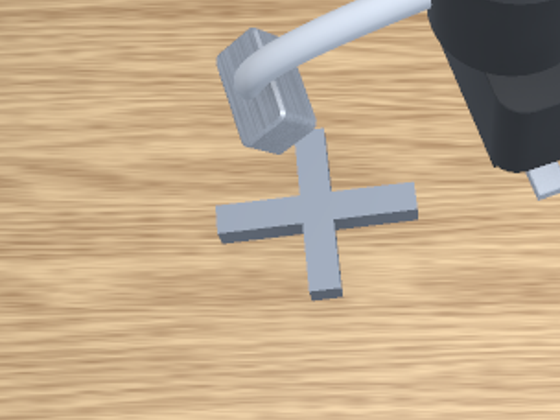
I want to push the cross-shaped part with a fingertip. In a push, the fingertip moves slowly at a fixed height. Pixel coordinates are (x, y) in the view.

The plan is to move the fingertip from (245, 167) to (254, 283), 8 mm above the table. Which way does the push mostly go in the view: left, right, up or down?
down

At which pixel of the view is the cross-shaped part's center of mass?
(318, 212)

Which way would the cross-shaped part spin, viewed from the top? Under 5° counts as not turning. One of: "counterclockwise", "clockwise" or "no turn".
counterclockwise
